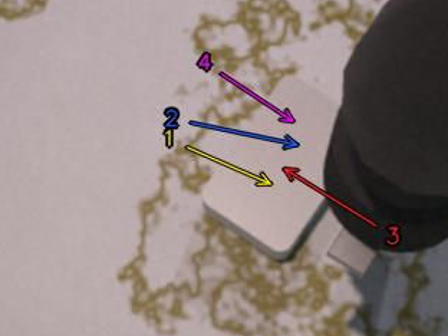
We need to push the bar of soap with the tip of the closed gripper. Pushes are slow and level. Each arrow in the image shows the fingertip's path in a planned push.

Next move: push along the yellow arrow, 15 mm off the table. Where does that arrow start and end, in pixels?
From (186, 147) to (270, 183)

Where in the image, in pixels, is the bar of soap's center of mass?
(284, 167)

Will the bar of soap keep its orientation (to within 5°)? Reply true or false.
false
